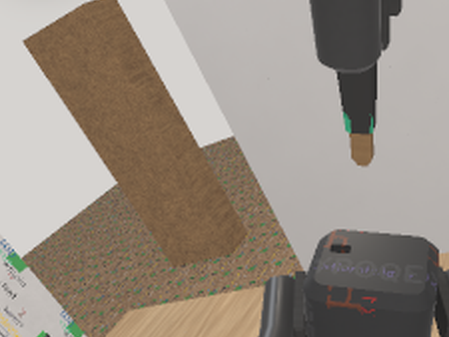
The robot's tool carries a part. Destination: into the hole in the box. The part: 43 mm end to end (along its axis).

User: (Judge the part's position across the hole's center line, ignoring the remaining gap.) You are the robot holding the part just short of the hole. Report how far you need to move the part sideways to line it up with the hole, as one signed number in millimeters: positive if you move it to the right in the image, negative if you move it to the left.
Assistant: -5 mm
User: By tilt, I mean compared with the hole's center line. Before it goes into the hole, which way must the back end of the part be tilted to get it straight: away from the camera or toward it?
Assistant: The back end must be tilted 15° away from the camera.
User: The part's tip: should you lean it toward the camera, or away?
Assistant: toward
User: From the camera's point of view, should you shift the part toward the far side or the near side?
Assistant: The near side
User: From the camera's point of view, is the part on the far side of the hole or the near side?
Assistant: The far side
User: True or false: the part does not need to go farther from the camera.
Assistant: True
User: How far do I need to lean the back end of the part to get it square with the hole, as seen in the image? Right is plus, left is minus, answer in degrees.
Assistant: 4°
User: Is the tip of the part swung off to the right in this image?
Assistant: Yes.
